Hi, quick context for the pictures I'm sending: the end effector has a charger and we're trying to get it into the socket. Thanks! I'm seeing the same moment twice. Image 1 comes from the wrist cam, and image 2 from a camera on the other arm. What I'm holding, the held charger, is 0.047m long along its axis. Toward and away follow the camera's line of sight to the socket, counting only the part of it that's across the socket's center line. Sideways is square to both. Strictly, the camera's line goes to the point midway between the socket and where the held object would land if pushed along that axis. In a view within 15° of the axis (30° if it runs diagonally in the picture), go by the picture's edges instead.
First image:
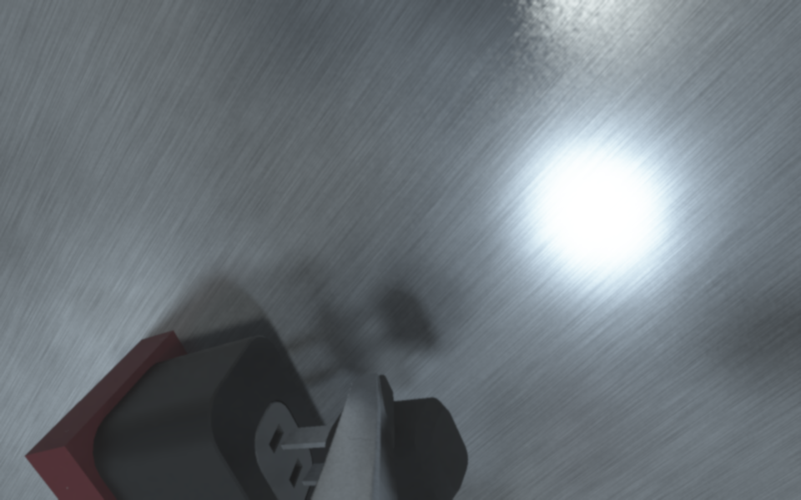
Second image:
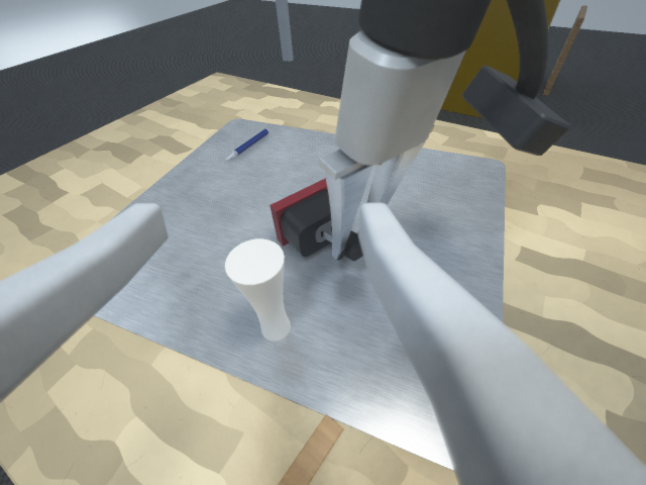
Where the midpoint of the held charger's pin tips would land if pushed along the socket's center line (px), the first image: (284, 459)
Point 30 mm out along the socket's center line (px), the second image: (346, 248)
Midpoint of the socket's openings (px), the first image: (286, 455)
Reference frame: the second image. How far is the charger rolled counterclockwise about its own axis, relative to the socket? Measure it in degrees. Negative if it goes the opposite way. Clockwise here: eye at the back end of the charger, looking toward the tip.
-2
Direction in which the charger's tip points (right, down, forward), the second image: [-0.61, -0.37, 0.70]
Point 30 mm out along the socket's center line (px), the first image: (386, 435)
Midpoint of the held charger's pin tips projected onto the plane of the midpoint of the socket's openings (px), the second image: (327, 230)
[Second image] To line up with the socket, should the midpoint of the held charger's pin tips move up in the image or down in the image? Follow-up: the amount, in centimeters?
0.07 cm down
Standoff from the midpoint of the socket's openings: 0.39 cm
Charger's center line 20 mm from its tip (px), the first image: (357, 453)
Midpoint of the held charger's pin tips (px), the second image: (329, 232)
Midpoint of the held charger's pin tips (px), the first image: (297, 456)
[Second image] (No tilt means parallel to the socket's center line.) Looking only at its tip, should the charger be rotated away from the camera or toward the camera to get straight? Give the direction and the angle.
Toward the camera, 10°
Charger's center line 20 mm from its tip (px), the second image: (342, 239)
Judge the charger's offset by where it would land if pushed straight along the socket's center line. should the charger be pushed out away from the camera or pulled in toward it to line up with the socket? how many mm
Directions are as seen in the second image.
pushed out away from the camera, 1.2 mm
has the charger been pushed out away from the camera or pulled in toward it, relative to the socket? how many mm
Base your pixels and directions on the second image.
pulled in toward the camera, 1.2 mm
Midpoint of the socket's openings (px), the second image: (327, 231)
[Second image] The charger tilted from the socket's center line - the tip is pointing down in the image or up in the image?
Down
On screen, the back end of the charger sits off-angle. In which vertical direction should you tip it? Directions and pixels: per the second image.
Down
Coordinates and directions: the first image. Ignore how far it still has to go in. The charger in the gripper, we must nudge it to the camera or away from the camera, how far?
Away from the camera, 1.0 mm.
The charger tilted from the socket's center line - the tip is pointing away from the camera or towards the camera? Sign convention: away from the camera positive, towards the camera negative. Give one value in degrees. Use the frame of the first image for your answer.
12
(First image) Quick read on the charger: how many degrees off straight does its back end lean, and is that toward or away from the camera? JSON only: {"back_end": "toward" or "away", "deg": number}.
{"back_end": "toward", "deg": 12}
